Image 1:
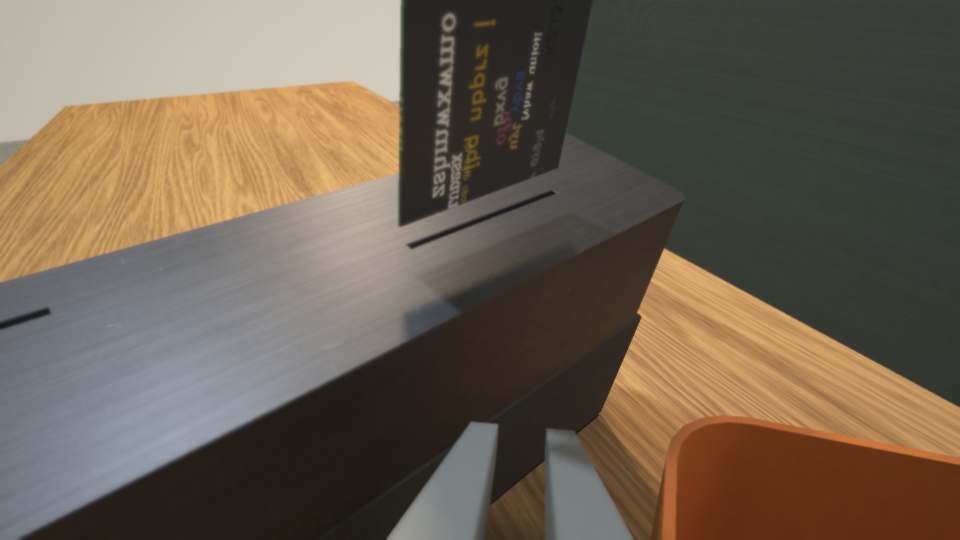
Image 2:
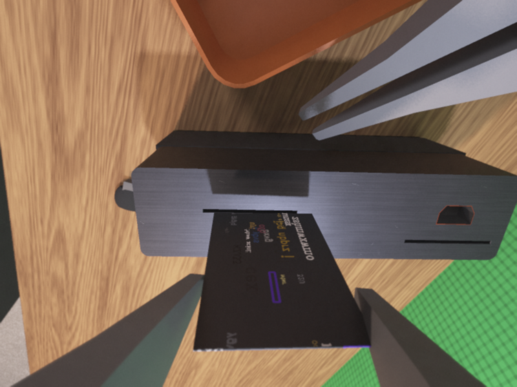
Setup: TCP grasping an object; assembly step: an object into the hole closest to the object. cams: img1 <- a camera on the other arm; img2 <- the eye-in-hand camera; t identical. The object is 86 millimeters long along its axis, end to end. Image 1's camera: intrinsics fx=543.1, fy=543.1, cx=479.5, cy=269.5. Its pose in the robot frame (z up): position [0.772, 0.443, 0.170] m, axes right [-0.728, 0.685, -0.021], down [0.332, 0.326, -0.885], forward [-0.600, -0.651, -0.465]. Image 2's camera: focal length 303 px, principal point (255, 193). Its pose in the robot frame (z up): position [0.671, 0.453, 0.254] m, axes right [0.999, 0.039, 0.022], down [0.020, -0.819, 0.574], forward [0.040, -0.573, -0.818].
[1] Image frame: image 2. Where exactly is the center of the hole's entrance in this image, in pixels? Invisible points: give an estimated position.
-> (250, 211)
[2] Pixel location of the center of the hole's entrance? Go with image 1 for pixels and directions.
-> (489, 215)
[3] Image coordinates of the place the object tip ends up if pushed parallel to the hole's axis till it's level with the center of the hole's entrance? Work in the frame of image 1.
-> (481, 229)
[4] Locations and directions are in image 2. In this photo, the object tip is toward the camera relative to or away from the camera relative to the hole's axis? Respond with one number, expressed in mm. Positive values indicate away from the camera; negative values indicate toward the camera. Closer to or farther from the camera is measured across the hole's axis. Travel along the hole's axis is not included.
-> -3.2
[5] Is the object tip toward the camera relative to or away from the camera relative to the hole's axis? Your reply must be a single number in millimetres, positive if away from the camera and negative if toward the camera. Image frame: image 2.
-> -3.2
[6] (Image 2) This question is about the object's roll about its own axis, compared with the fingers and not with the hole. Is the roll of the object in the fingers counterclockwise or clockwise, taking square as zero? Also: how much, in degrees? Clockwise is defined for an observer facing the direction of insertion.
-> clockwise, 1.0°
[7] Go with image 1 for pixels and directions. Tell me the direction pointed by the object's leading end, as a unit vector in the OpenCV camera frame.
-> [-0.10, 0.79, 0.60]
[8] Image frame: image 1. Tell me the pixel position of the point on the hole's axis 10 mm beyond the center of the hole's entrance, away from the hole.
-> (495, 183)
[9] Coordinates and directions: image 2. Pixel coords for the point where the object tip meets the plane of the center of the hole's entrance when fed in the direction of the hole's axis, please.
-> (262, 205)
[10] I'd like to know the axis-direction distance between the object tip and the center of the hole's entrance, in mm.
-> 10.8 mm
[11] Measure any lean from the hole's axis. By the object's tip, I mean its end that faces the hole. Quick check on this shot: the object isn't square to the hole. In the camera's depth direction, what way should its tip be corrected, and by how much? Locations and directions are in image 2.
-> Away from the camera, 1.6°
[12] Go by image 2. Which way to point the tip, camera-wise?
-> Away from the camera.
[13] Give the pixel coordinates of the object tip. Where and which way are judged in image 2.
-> (263, 213)
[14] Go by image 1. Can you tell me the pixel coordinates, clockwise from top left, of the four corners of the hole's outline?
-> (407, 243), (551, 190), (556, 192), (412, 248)
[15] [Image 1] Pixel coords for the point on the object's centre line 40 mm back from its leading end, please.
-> (508, 24)
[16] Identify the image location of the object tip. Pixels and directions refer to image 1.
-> (487, 194)
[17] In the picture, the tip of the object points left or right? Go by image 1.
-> right
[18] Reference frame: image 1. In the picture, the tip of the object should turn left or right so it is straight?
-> left
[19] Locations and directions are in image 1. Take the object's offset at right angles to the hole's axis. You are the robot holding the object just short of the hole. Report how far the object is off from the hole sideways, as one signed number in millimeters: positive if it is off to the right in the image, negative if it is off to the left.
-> -1.7 mm
